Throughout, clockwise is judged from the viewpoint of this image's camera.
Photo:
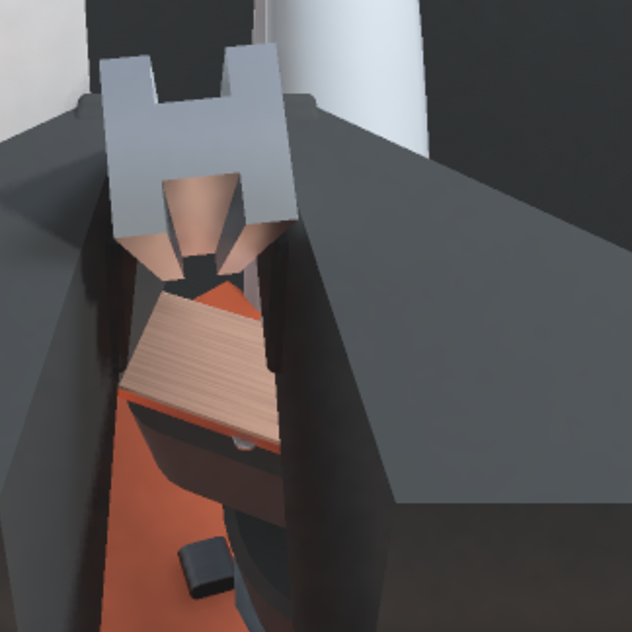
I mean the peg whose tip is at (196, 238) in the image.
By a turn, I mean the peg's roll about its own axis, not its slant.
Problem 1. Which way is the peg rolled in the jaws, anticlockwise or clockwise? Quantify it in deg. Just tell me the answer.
Anticlockwise, 6°
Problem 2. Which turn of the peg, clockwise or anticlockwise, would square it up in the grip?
Clockwise
